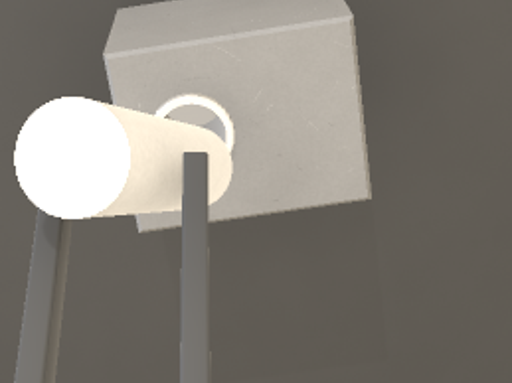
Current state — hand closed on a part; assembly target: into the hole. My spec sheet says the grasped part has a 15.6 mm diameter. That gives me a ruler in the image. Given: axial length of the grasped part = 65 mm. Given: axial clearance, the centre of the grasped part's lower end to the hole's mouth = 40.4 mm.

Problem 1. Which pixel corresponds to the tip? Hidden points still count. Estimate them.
(191,167)
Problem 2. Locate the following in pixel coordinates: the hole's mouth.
(191,137)
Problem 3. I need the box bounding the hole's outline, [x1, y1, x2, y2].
[156, 104, 226, 170]
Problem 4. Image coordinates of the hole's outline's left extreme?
(156,136)
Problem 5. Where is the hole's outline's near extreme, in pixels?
(192,104)
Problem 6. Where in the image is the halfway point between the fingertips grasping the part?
(128,171)
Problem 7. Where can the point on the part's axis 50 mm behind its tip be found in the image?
(108,161)
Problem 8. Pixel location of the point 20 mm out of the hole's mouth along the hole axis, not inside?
(191,168)
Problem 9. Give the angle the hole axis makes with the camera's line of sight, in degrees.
19°
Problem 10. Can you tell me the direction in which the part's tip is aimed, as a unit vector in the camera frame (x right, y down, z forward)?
[0.23, -0.03, 0.97]
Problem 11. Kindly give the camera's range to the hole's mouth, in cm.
23.7 cm
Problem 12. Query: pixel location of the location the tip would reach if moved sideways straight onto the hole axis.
(190,206)
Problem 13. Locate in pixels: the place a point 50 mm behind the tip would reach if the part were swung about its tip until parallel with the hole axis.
(189,290)
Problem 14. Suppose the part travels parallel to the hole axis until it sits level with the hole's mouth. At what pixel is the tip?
(192,103)
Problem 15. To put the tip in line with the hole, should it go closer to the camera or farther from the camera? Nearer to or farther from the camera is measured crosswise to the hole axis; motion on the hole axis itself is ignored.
Farther
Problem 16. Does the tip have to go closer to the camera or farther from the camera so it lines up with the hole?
Farther
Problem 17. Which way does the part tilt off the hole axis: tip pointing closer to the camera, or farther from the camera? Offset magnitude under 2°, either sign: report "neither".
Farther
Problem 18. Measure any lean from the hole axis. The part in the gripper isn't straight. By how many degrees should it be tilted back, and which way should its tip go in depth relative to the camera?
22°, tip toward the camera
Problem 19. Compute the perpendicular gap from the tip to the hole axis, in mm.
8.0 mm
